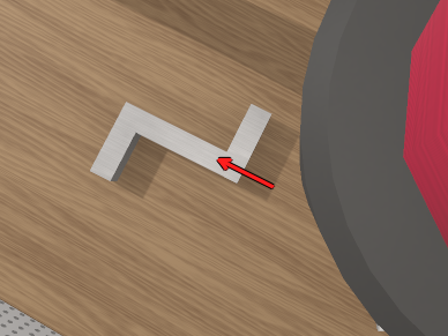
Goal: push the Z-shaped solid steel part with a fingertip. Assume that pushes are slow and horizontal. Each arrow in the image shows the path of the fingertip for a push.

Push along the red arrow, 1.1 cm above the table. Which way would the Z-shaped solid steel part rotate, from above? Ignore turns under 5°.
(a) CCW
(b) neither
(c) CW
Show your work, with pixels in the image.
The push goes from (272, 186) to (219, 160).
In the image, it goes mostly left.
The center of mass is at (182, 143).
The push's line passes through the center of mass.
Pushing left, through the center of mass, slides it with almost no turn.
Answer: b
